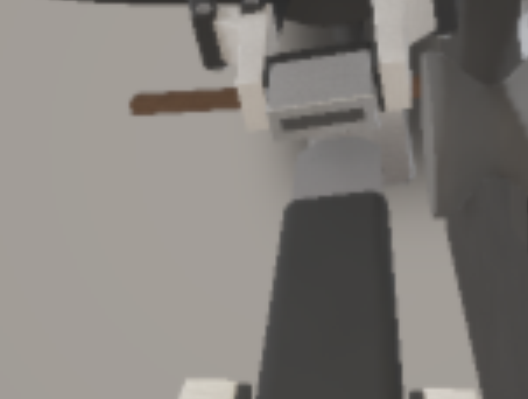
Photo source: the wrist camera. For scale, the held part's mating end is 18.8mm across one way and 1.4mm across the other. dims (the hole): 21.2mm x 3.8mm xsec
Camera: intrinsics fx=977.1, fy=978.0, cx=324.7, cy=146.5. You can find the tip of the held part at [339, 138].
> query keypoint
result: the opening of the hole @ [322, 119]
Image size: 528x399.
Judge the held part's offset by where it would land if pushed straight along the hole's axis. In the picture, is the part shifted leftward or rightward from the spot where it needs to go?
It's shifted rightward.
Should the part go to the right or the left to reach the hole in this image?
The left
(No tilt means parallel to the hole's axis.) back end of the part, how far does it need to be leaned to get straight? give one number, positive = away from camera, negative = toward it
+10.0°
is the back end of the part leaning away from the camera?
no
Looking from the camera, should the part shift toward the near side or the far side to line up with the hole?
Far side
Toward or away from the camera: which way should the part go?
Away from the camera
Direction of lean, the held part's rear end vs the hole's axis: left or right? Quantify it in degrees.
1.4 degrees left
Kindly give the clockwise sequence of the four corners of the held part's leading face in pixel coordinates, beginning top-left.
[321, 139], [356, 135], [357, 138], [322, 142]
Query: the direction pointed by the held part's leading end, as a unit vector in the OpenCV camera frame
[0.03, -0.38, 0.93]
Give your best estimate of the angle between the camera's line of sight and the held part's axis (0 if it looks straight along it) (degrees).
21.8
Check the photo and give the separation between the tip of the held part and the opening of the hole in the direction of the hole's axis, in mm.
15
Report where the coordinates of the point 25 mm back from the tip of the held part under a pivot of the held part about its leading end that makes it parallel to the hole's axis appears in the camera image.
[340, 201]
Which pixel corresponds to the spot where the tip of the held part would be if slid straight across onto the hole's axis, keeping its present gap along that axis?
[322, 153]
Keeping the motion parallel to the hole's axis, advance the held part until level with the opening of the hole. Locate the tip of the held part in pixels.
[338, 105]
